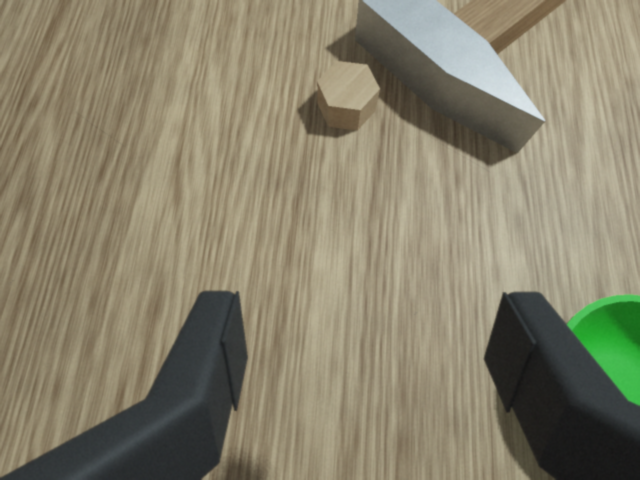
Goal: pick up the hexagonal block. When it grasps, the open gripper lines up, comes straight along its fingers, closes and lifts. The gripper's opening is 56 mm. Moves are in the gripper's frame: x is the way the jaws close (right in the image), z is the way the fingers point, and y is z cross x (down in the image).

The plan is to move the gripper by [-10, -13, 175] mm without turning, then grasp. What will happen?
A finger hits the hexagonal block on the way in.

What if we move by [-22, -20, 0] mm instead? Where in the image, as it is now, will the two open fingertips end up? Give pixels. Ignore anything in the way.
[126, 251] and [404, 251]

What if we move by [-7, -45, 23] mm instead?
[209, 96] and [469, 96]

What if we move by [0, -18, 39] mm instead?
[260, 182] and [457, 182]

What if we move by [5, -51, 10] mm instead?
[253, 81] and [561, 81]

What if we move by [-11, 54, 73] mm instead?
[259, 300] and [385, 300]

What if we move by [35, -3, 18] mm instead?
[388, 268] and [604, 269]

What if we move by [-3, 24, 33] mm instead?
[258, 309] and [431, 310]

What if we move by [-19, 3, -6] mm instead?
[152, 355] and [409, 356]
